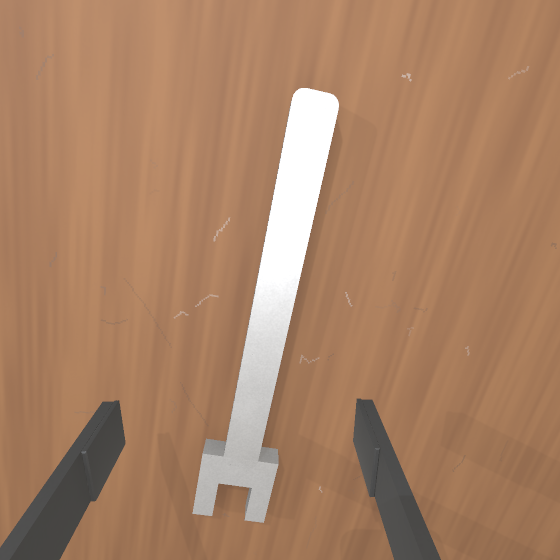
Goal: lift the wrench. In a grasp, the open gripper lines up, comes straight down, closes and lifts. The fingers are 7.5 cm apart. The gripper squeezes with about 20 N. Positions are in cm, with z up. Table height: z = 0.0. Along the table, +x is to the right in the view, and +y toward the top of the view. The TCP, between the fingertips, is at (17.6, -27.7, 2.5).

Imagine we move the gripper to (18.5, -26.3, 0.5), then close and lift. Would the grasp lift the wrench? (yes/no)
yes

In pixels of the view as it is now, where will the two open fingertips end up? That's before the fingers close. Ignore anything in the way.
(163, 352) and (369, 351)

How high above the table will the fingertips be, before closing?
0.5 cm
